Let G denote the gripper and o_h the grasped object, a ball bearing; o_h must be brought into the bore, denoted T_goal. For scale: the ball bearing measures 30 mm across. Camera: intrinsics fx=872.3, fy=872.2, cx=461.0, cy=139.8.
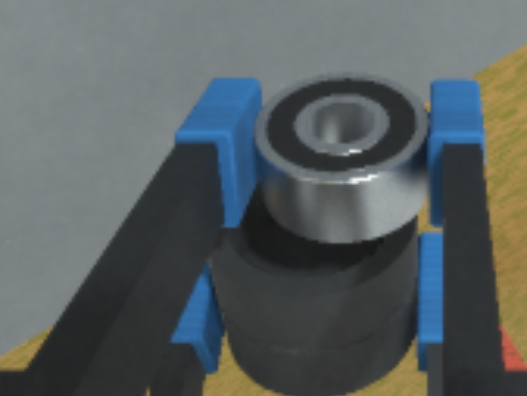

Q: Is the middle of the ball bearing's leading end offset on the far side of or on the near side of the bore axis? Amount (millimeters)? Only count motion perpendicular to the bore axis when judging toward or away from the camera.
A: 4.7 mm to the near side
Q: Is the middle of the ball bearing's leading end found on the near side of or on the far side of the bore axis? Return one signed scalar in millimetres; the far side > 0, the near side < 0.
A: -4.7
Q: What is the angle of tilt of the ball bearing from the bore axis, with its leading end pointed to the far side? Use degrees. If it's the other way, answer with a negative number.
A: 0.0
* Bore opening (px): [311, 214]
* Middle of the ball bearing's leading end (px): [347, 182]
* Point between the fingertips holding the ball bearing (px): [347, 121]
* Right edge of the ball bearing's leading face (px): [429, 173]
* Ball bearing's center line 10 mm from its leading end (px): [343, 139]
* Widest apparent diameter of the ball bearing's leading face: 167 px
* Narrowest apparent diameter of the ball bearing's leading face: 112 px
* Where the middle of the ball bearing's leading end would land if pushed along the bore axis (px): [351, 227]
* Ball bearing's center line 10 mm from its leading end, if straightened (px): [343, 139]
